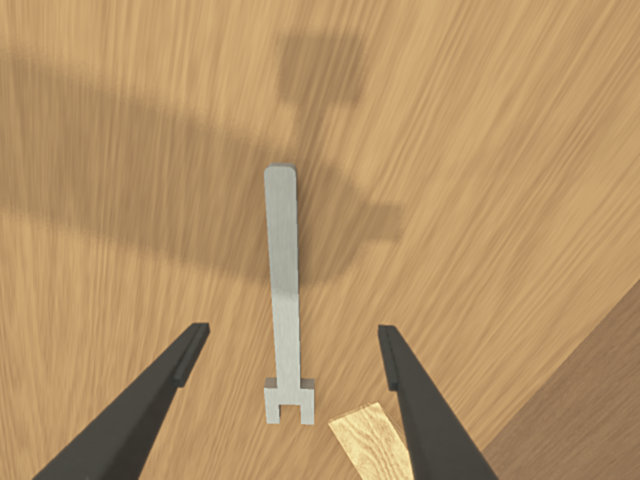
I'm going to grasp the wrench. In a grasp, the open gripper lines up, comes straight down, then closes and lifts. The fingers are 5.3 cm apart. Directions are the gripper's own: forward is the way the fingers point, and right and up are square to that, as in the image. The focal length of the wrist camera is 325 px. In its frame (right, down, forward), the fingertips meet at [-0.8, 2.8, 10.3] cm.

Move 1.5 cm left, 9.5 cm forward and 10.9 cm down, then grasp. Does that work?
Yes.
